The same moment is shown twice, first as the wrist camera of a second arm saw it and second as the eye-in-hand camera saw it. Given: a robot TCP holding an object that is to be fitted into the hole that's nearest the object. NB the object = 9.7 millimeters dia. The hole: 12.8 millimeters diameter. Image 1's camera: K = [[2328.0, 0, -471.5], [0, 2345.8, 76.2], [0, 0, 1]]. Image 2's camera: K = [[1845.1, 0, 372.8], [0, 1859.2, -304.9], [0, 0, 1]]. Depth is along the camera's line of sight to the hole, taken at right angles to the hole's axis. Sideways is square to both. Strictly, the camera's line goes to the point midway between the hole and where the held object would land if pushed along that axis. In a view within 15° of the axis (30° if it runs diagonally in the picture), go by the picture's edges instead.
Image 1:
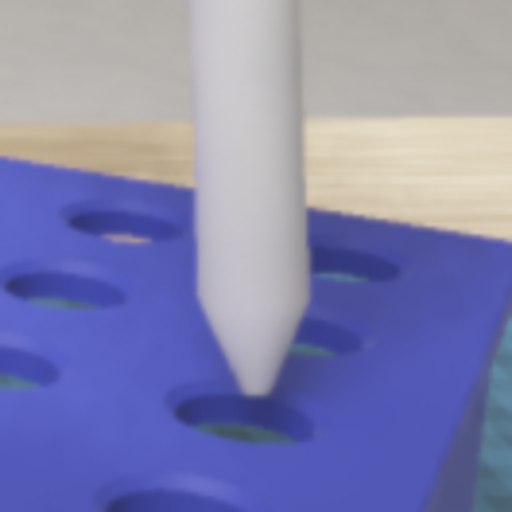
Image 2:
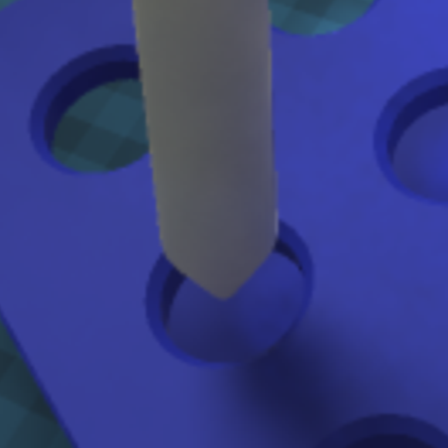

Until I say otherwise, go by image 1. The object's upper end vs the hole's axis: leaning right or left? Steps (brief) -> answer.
Lower end at [256, 391]
30 mm back along its center line: [246, 66]
If it were straight, that would be at [290, 76]
The difference has a component of 44.9 px left
At about 11.66 px/mm, that's 44.9 / 11.66 = 3.9 mm
Its upper end leans asin(3.9 / 30) = 7° that way, so its lower end points right
Final answer: left
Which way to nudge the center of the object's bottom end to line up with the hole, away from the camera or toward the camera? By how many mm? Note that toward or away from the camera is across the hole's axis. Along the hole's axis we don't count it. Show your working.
Image 1: lower end at [256, 391], hole at [246, 410]
Image 2: lower end at [223, 286], hole at [229, 287]
Let g be the gap along the axis, d the offset away from image 1's camera, and s the offset to the right in image 1
s ≈ 0.7 mm
In image 1 it looks 1.8 mm out along the axis: 0.93 g + 0.38 d = 1.8
In image 2 it looks 0.3 mm out along the axis: 0.56 g - 0.78 d - 0.29 s = 0.3
Solving: g = 1.7 mm, d = 0.6 mm
Final answer: 0.6 mm toward
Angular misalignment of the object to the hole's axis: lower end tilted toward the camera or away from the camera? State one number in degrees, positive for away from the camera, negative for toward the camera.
-7
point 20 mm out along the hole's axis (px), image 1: [268, 203]
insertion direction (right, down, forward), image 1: [-0.02, 0.96, 0.27]
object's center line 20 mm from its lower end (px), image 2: [212, 147]
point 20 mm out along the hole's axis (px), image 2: [173, 151]
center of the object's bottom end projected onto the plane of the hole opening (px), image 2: [228, 296]
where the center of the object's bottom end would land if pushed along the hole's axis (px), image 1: [254, 408]
